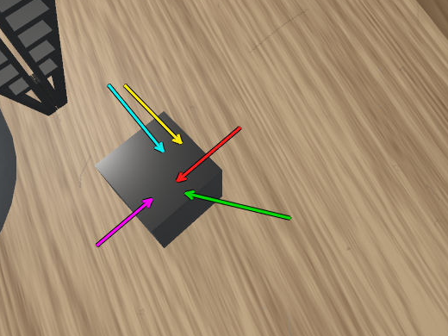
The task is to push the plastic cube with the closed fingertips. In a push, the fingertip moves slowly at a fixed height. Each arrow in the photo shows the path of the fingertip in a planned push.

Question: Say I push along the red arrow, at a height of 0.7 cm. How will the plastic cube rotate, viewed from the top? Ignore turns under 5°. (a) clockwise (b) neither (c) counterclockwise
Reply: b
